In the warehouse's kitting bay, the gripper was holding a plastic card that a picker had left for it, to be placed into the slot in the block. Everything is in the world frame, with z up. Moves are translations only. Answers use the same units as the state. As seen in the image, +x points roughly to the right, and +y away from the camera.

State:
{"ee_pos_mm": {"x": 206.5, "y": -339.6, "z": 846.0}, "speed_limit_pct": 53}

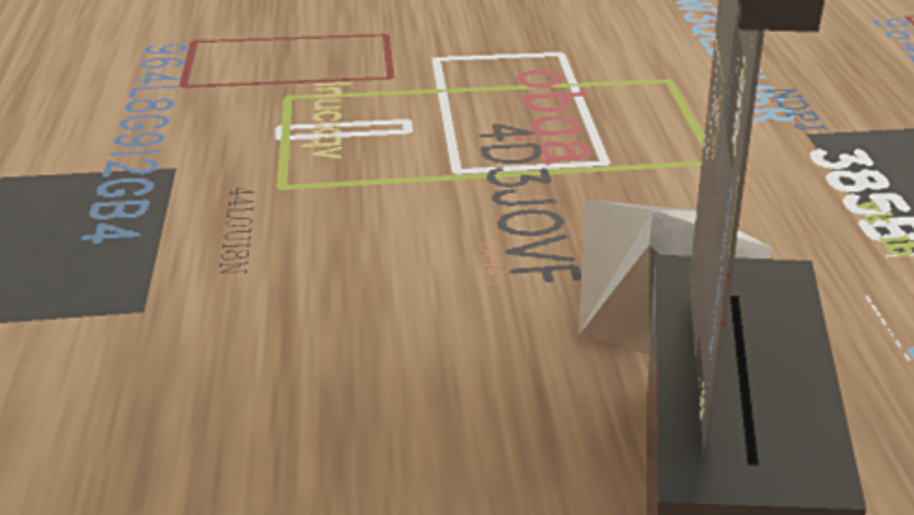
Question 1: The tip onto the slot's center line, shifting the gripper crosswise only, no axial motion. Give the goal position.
{"x": 215.4, "y": -340.5, "z": 846.0}
